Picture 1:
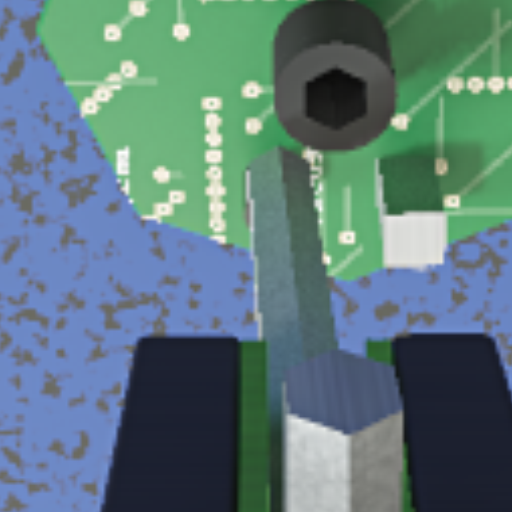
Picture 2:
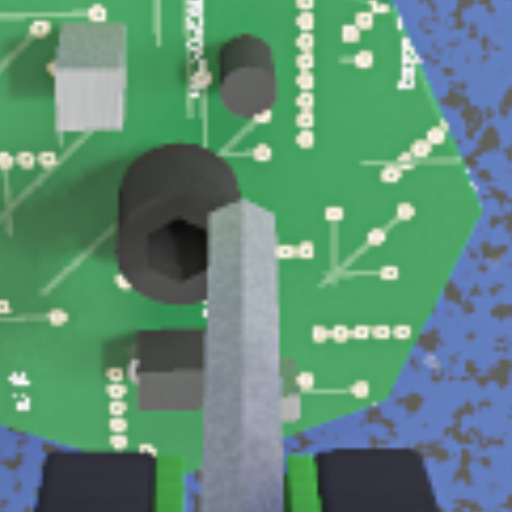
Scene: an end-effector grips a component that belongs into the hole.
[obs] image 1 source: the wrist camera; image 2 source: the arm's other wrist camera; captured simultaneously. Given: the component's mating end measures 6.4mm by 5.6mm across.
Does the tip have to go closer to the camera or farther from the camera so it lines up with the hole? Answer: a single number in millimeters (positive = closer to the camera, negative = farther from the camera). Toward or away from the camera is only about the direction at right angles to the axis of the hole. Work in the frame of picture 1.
5

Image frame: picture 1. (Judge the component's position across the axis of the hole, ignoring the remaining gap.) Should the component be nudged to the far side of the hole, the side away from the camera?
No

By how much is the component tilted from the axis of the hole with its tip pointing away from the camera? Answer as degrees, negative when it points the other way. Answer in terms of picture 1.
6

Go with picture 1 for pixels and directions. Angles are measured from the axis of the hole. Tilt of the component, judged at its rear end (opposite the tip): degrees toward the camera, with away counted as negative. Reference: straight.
6°

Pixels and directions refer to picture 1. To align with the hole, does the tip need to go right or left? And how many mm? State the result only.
right, 6 mm

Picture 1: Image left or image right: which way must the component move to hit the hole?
Image right

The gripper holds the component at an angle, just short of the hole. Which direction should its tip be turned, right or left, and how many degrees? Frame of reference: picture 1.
Right, 3 degrees

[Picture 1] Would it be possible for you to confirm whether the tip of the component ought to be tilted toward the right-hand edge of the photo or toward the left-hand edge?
It ought to be tilted toward the right-hand edge.
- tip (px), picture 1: (278, 175)
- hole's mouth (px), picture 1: (335, 98)
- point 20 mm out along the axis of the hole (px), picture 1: (349, 242)
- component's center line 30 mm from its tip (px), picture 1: (303, 398)
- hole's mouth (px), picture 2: (179, 250)
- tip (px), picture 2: (242, 226)
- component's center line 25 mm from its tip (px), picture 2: (242, 467)
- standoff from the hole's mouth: 4 mm
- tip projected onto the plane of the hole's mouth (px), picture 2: (240, 199)
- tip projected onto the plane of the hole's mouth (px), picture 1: (278, 148)
